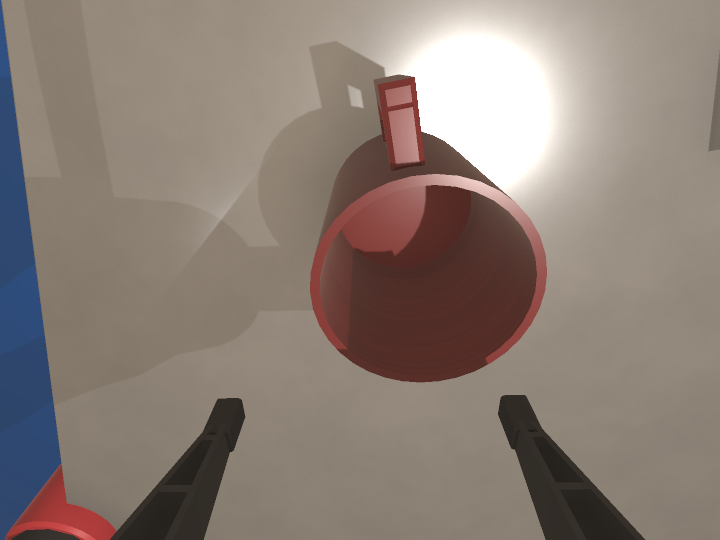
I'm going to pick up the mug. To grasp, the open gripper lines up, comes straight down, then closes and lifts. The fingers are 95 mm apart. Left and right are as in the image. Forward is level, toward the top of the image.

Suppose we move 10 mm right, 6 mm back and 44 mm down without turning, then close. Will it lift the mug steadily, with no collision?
No.

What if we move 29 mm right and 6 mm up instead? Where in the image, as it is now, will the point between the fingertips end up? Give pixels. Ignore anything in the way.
(453, 420)

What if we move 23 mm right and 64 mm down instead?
(414, 314)

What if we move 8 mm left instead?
(348, 406)

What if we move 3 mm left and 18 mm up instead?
(361, 446)

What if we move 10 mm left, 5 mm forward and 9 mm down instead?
(345, 378)

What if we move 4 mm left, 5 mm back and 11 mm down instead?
(360, 395)

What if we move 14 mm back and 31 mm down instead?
(369, 378)
